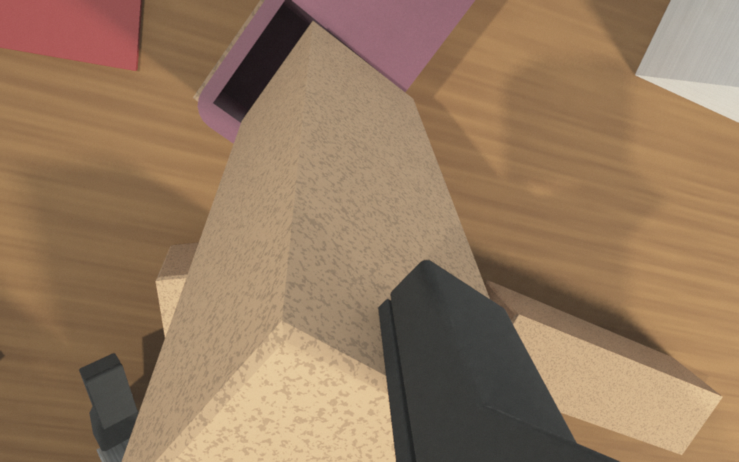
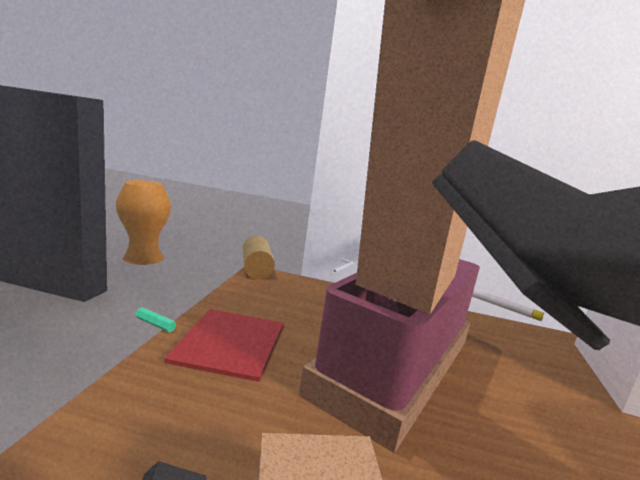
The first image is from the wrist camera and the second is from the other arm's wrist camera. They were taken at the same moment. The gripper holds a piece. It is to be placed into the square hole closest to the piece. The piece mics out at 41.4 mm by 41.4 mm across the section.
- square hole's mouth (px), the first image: (301, 90)
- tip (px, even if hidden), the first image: (327, 108)
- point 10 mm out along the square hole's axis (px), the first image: (303, 93)
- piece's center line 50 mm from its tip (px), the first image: (327, 173)
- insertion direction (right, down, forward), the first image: [-0.18, -0.32, 0.93]
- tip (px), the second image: (406, 281)
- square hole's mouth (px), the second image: (387, 291)
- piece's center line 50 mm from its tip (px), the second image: (421, 198)
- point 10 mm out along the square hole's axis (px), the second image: (390, 275)
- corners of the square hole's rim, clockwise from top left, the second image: (335, 288), (370, 271), (435, 293), (409, 317)
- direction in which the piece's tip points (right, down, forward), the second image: [-0.04, 0.87, 0.48]
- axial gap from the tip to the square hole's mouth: 9.1 mm
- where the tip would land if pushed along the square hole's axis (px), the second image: (403, 296)
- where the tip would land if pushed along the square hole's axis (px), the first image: (324, 105)
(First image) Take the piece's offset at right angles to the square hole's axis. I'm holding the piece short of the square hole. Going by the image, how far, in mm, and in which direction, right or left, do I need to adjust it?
7.8 mm, left
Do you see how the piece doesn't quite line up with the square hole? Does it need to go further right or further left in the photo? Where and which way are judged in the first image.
It needs to go further left.
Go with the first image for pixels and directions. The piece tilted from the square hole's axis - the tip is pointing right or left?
right
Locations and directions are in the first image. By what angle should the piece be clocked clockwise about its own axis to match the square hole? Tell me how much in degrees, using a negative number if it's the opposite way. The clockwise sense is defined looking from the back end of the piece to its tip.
+1
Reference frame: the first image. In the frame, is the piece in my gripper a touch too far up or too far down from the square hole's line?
down
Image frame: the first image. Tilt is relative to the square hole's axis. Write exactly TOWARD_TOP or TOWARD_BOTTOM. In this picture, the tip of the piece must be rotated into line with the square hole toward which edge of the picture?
TOWARD_BOTTOM
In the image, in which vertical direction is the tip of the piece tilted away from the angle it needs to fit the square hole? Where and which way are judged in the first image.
Up
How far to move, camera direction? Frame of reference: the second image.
2.4 mm away from the camera.
